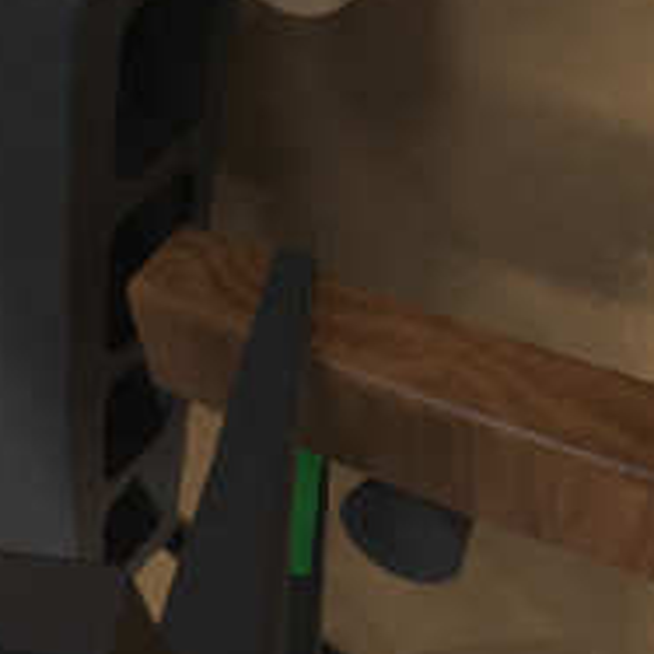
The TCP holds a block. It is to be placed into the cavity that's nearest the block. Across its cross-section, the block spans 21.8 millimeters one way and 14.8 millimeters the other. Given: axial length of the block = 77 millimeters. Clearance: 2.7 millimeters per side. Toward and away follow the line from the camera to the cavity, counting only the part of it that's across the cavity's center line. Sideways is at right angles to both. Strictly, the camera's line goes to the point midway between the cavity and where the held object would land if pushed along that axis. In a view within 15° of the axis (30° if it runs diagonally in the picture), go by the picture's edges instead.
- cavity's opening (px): (150, 263)
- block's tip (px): (168, 305)
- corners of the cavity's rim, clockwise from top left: (109, 227), (198, 158), (184, 292), (105, 364)
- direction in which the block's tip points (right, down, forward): [-0.89, -0.24, 0.39]
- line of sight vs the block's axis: 59.7 deg
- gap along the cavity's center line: 7.3 mm
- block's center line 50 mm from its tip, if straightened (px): (489, 480)
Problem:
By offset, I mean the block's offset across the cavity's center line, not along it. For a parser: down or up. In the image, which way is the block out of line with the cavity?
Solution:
down
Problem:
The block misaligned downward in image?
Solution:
Yes
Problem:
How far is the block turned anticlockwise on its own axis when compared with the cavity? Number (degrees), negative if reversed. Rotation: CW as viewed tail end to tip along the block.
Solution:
+9.6
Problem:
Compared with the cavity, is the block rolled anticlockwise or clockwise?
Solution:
anticlockwise
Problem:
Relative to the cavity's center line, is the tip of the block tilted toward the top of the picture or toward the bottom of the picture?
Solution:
down
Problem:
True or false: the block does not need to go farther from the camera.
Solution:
False
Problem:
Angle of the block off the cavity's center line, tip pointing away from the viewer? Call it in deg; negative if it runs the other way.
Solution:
+7.9
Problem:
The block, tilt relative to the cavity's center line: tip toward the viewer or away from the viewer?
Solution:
away
